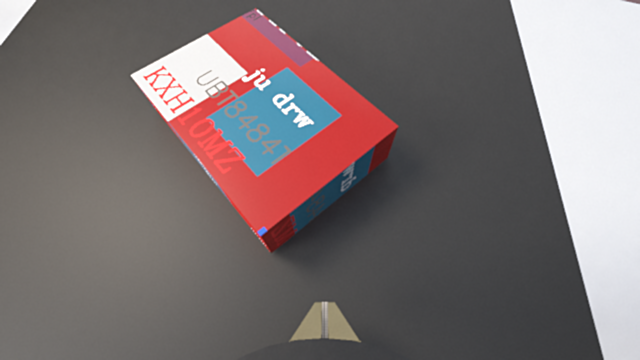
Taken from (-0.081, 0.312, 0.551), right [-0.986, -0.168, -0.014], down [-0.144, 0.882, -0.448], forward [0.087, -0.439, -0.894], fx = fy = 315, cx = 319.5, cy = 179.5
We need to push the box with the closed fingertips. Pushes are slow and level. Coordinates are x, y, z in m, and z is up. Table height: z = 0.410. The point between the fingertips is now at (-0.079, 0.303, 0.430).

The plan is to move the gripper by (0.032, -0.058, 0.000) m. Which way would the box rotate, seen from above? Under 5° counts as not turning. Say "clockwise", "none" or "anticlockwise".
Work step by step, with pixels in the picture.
The push goes from (324, 310) to (276, 159).
In the picture, it goes mostly up.
The center of mass is at (262, 117). Projected to the push's height, it's at (260, 109).
The push's line passes through the center of mass.
Pushing up, through the center of mass, slides it with almost no turn.
Answer: none
